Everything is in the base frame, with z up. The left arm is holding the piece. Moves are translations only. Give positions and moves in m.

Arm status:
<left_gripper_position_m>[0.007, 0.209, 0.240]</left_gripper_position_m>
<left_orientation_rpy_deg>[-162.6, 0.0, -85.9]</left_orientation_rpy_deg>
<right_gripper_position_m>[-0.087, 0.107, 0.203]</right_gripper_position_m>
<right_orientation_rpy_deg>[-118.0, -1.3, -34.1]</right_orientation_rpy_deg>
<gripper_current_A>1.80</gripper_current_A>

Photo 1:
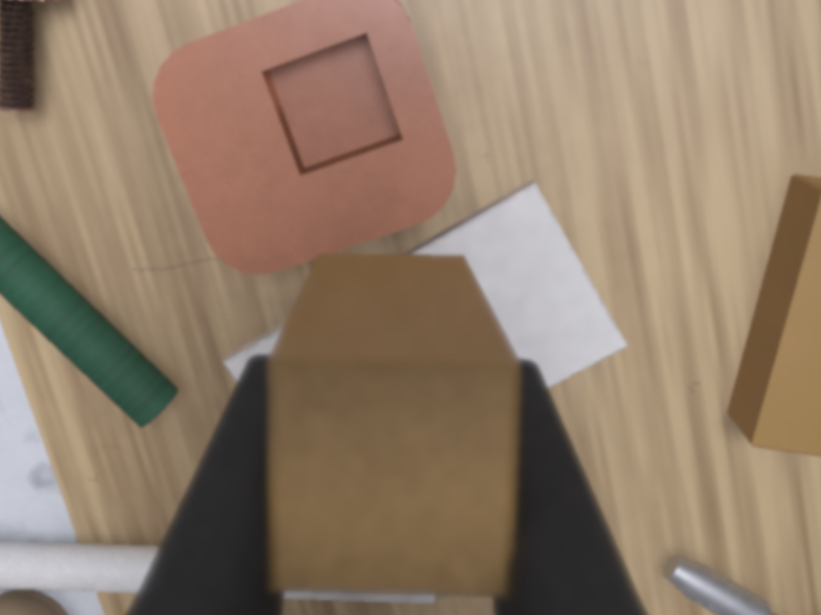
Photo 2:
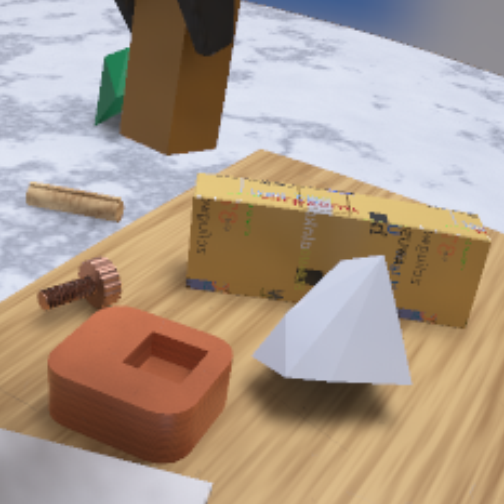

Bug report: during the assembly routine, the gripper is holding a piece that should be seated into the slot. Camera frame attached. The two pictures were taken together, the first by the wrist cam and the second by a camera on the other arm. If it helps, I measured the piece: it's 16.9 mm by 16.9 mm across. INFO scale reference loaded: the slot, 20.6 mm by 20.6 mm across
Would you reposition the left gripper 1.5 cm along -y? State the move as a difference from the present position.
[0.000, -0.015, 0.000]
